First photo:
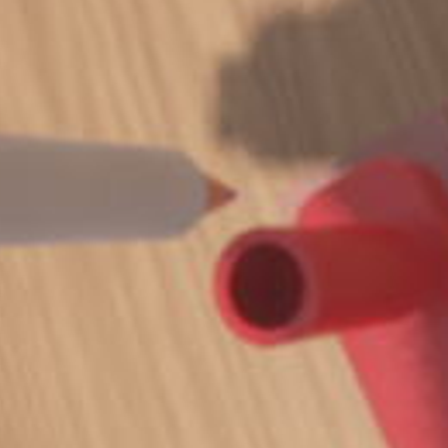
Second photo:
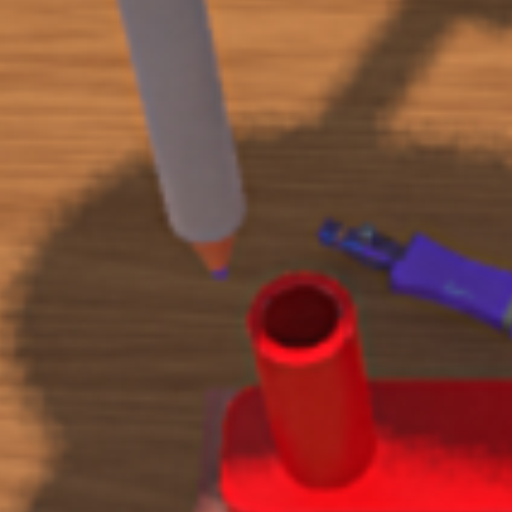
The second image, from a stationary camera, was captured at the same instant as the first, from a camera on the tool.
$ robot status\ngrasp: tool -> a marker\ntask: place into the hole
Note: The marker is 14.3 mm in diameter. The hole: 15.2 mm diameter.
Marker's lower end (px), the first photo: (234, 195)
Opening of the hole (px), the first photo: (264, 287)
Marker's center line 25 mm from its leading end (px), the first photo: (155, 193)
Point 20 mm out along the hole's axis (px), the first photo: (205, 293)
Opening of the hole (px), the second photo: (300, 316)
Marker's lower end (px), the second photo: (221, 277)
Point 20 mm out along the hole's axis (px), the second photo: (289, 259)
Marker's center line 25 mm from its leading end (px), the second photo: (205, 202)
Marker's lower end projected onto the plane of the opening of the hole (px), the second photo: (225, 295)
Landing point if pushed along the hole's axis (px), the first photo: (252, 195)

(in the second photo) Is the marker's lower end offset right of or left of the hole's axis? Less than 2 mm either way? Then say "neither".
Left

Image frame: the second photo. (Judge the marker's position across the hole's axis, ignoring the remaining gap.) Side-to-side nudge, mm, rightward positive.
13.4 mm

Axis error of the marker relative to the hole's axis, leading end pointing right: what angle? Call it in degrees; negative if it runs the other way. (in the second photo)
-1

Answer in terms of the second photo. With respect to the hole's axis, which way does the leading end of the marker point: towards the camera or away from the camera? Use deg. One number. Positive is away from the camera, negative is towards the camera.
-1

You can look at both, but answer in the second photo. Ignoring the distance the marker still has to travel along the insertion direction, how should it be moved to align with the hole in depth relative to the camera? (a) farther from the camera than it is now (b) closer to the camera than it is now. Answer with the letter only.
b

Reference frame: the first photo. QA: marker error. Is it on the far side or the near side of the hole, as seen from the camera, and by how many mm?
Far side, 1.6 mm

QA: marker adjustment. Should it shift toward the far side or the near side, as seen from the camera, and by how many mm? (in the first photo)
Near side, 1.6 mm
